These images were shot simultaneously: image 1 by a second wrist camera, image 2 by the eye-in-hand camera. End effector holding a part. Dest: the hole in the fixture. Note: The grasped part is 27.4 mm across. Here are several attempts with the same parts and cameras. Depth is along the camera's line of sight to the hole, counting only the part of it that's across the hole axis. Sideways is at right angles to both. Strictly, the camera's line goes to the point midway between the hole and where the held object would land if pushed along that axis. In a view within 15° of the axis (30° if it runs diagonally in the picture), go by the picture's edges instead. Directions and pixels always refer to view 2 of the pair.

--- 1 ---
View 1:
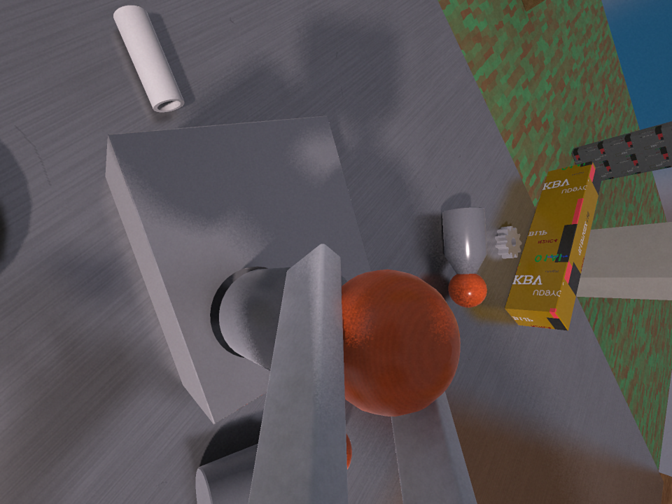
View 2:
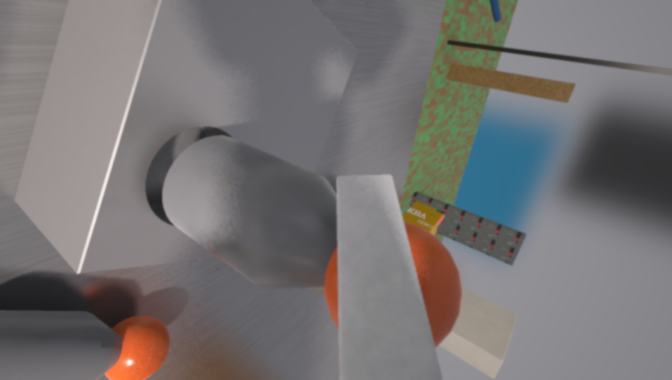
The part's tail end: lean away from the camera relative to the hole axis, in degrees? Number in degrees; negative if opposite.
0
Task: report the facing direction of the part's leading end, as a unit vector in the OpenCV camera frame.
[-0.80, -0.35, 0.49]

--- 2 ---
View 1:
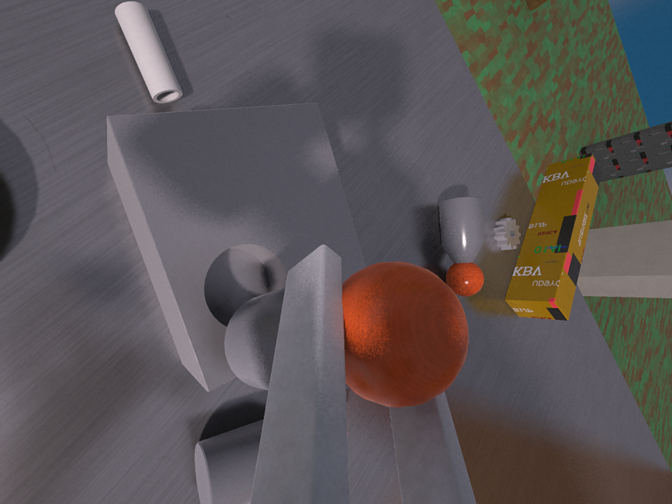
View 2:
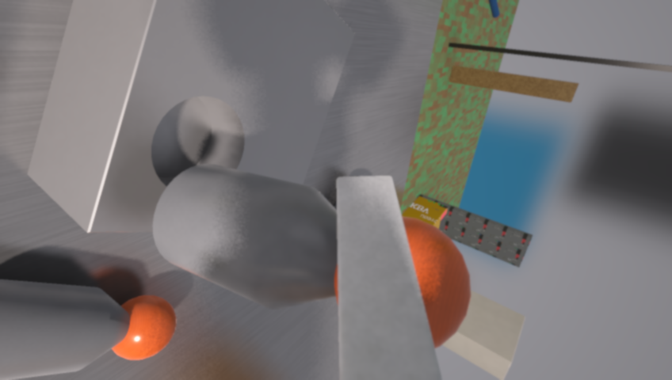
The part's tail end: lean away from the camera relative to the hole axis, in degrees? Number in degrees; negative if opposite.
2
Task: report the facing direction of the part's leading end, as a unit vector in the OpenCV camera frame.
[-0.87, -0.20, 0.45]

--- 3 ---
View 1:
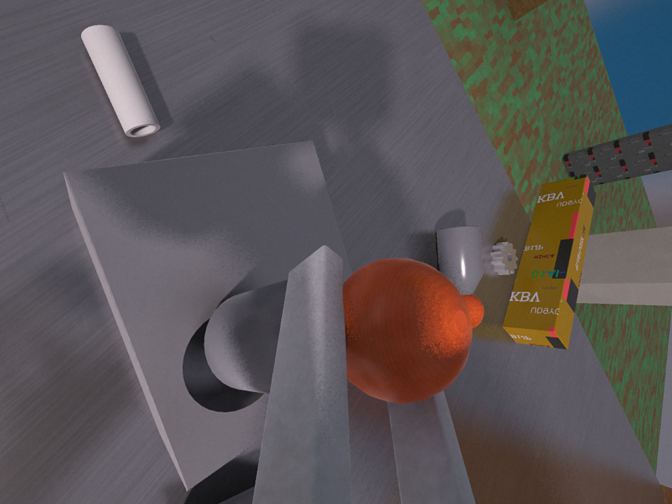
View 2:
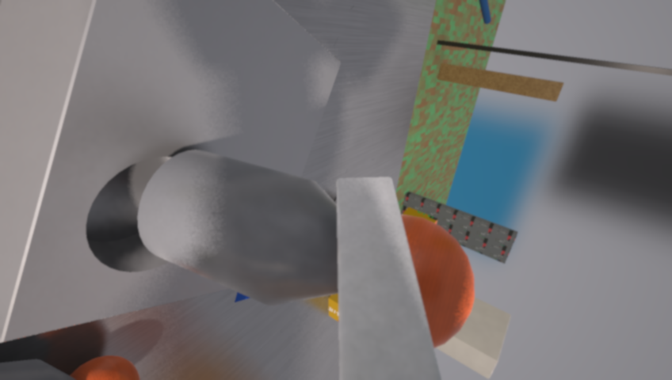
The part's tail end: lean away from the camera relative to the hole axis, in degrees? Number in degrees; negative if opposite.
5
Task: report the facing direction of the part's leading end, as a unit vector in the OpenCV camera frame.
[-0.90, -0.25, 0.35]

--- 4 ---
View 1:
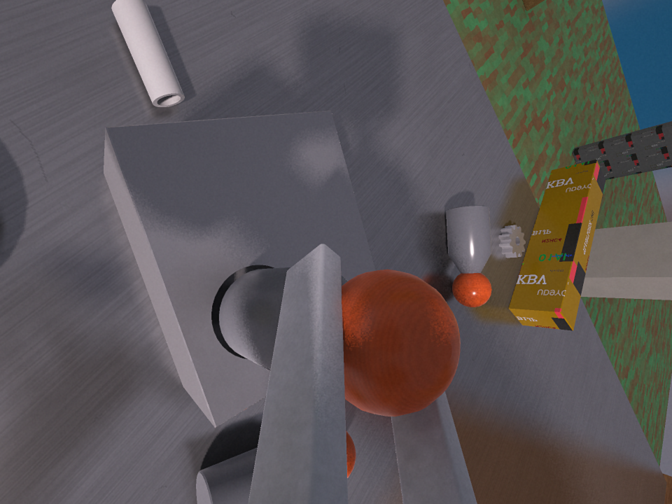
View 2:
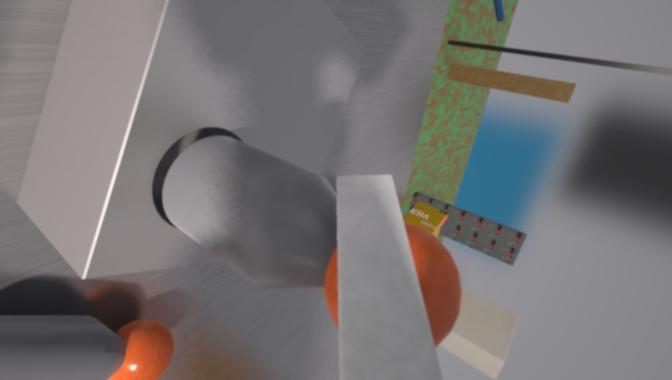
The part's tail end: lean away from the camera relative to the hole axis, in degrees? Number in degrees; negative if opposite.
0
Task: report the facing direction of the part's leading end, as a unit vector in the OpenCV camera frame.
[-0.80, -0.35, 0.49]

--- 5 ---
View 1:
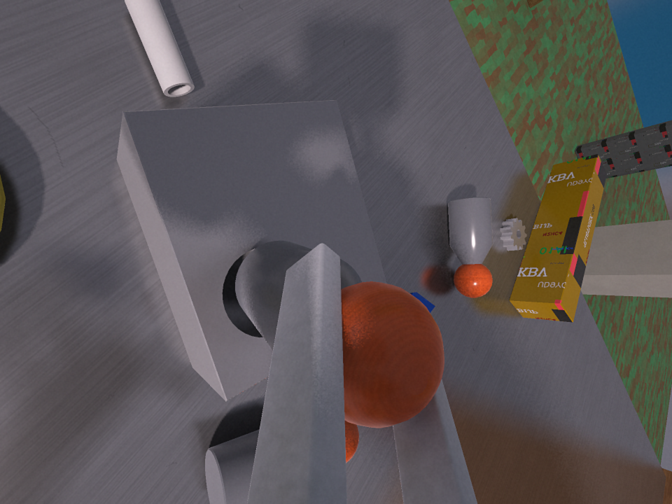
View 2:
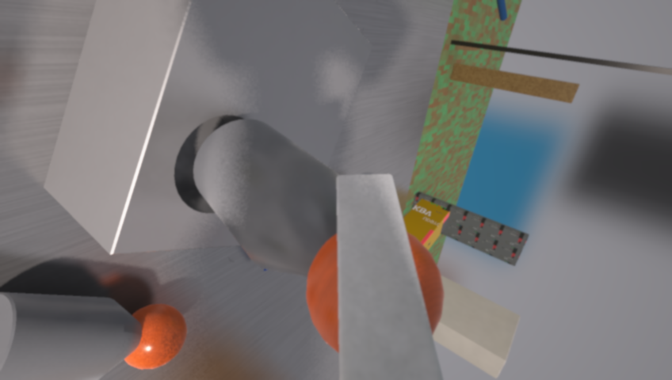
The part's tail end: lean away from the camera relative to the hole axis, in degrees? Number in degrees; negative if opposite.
-8
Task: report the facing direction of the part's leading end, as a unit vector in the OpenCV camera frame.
[-0.62, -0.47, 0.62]
